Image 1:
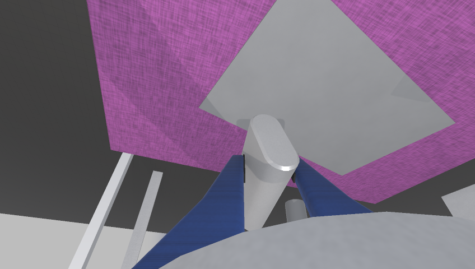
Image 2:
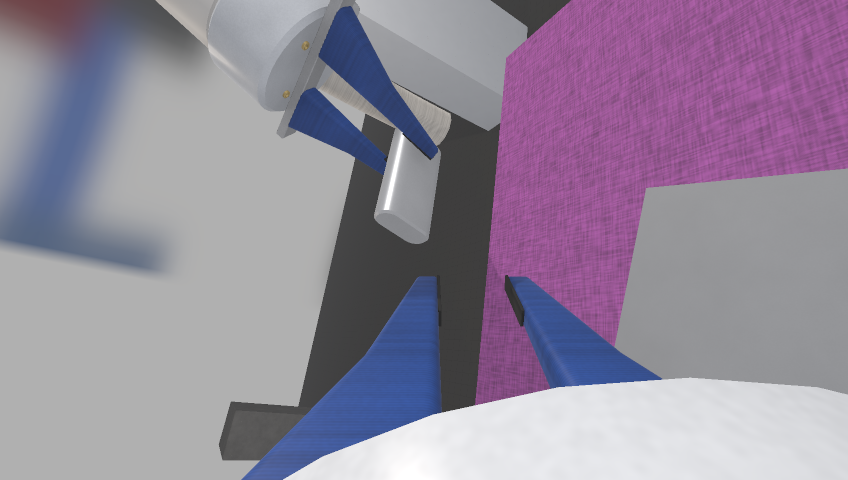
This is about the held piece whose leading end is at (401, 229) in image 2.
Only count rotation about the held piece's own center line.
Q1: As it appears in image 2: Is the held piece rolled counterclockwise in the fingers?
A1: No
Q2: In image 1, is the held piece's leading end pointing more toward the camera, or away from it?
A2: Away
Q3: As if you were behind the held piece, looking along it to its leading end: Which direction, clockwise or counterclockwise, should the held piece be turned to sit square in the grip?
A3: Clockwise
